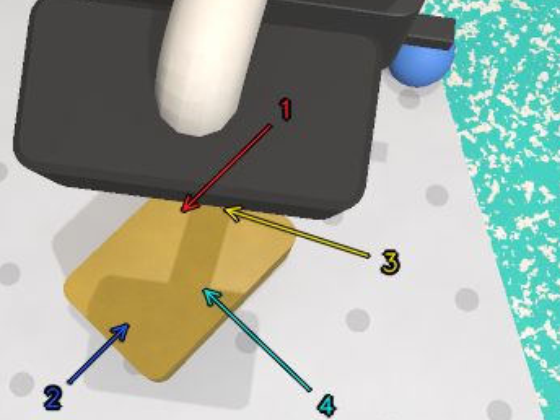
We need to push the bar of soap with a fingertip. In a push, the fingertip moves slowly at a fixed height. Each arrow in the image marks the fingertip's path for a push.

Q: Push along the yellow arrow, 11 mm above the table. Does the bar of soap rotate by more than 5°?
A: Yes
